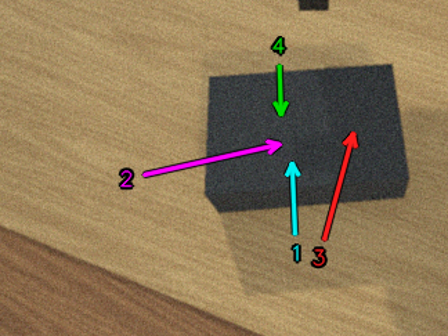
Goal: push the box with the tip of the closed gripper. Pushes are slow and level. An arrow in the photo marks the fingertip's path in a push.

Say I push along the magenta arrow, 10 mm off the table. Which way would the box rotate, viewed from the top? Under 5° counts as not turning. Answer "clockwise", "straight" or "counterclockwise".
straight
